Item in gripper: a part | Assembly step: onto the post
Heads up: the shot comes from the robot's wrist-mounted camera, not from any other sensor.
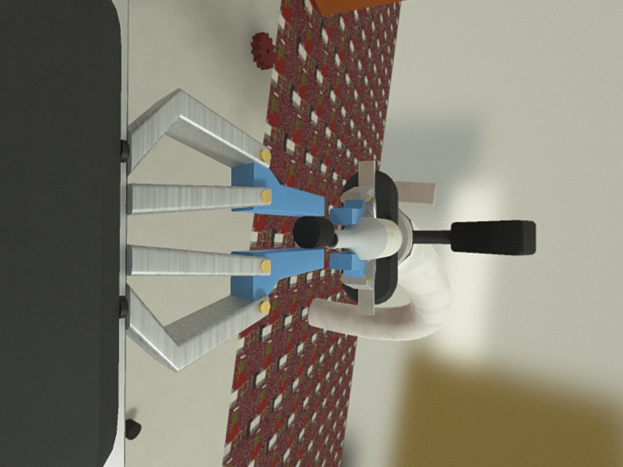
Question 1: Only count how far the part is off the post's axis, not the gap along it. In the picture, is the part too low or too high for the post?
It's too high in the picture.
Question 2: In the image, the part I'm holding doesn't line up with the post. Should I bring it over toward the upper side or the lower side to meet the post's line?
lower
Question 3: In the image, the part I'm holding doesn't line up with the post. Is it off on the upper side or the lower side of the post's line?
upper
